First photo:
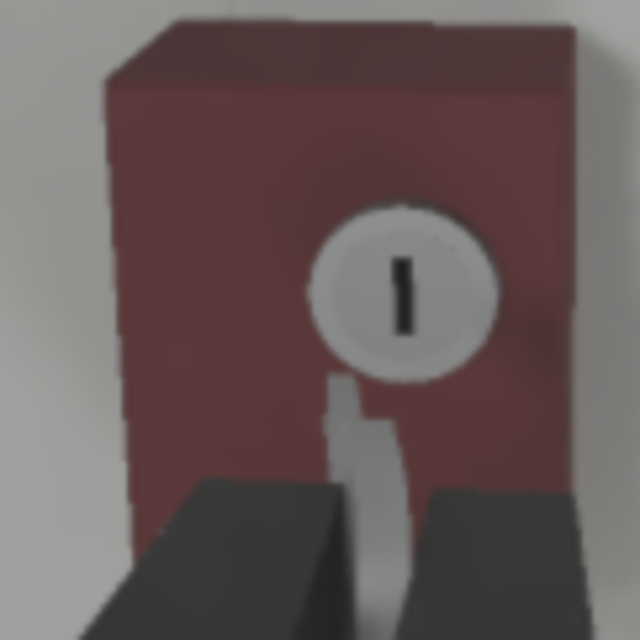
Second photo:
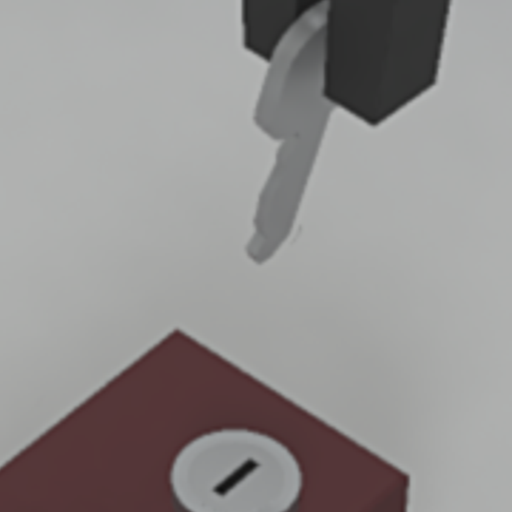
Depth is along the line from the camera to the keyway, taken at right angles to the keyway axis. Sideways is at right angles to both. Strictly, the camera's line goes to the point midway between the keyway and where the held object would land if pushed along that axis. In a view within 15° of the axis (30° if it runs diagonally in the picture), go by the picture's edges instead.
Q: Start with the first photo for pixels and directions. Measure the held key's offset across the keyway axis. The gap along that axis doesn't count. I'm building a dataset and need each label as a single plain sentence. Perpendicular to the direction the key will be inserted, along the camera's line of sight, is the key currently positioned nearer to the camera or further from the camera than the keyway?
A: It is positioned nearer to the camera.
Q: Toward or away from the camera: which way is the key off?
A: Toward the camera
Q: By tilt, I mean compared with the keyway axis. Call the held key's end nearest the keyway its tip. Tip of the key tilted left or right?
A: Left
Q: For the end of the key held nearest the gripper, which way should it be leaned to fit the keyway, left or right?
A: left
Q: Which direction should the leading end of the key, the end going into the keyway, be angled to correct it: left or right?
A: right
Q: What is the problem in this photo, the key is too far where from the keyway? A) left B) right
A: A
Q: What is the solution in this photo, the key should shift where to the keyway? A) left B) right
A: B
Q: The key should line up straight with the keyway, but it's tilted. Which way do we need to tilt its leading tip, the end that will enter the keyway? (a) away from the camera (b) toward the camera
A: b
